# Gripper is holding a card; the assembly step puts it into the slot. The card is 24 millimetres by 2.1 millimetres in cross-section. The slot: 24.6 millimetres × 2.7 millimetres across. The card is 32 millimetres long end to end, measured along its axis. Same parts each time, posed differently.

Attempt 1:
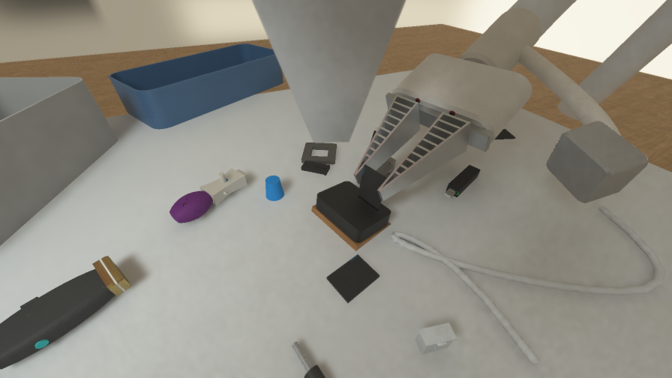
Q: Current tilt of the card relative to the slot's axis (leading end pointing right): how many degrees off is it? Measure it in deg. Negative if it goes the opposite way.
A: 0

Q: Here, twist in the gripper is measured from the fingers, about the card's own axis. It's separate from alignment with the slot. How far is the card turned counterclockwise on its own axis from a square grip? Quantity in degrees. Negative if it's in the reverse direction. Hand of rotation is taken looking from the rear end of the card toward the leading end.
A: 0

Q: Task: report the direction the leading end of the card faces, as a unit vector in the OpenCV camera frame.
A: [-0.10, 0.81, 0.58]

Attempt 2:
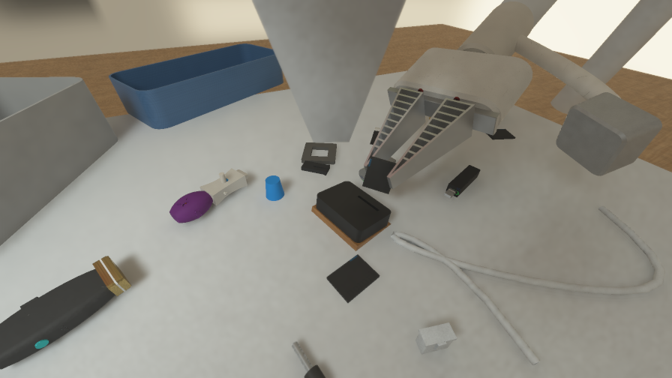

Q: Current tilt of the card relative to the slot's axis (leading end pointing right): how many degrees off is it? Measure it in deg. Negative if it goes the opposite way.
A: -4

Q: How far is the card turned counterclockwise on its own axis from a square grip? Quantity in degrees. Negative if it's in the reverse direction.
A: 30

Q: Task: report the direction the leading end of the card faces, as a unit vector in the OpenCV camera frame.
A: [-0.14, 0.74, 0.66]

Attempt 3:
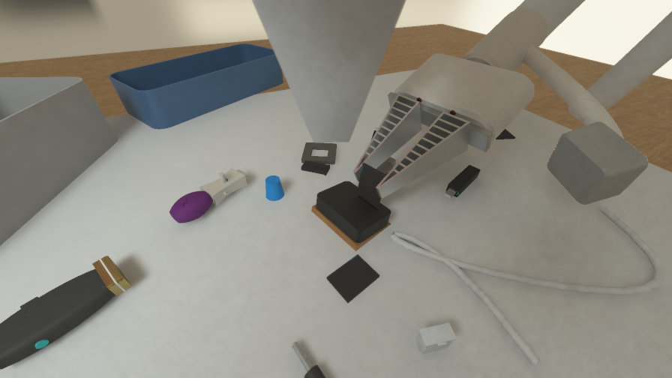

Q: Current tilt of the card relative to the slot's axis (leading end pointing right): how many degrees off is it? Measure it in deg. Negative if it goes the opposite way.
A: 0

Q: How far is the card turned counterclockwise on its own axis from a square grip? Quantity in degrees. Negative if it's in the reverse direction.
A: 7

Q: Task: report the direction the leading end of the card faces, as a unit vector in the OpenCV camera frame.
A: [-0.10, 0.81, 0.58]

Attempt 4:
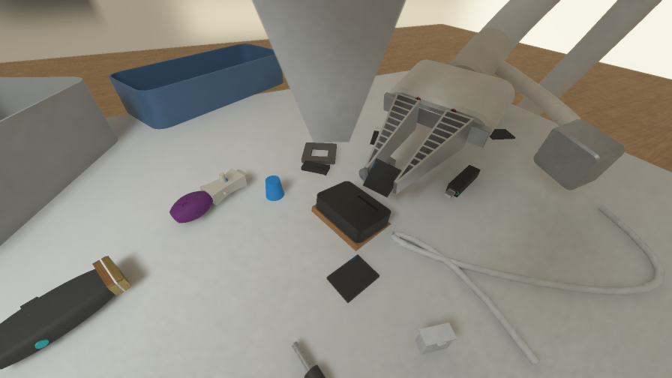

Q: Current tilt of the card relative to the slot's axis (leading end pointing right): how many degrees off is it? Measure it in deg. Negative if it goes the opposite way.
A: -11

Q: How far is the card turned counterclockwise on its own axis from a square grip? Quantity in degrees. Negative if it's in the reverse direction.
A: 18

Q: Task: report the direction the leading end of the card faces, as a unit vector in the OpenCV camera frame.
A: [-0.25, 0.66, 0.71]

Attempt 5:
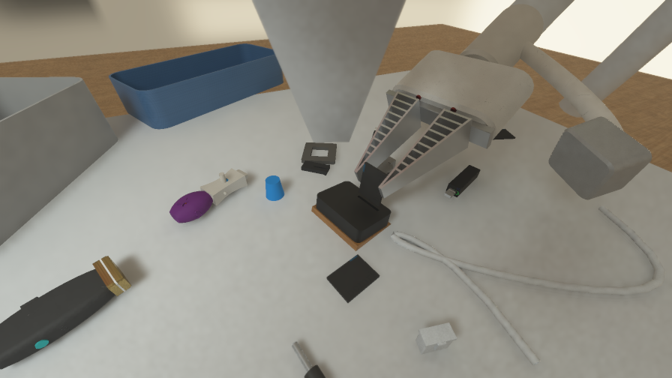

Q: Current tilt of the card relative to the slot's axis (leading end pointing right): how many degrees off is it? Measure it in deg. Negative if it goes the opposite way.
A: 0

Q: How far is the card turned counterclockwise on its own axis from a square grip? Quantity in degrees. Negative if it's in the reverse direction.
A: 0

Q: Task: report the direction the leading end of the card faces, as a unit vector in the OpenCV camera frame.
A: [-0.10, 0.81, 0.58]

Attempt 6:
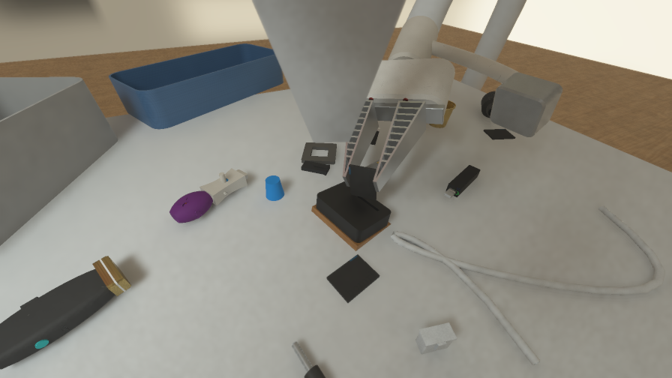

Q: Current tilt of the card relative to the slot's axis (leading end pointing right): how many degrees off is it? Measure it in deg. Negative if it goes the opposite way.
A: 11

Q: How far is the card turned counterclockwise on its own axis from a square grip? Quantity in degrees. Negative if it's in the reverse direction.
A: -1

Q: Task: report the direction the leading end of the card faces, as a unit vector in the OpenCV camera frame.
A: [0.10, 0.81, 0.57]

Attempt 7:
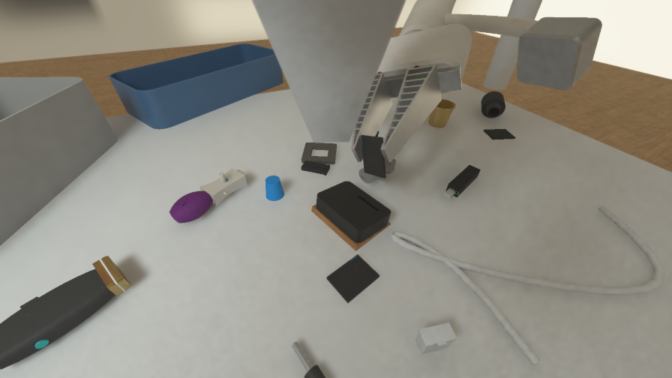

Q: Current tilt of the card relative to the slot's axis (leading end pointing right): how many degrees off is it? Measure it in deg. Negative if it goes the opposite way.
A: 17

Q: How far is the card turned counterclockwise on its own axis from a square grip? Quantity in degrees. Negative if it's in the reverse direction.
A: -24

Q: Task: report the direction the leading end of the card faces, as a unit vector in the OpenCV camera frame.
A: [0.14, 0.93, 0.34]
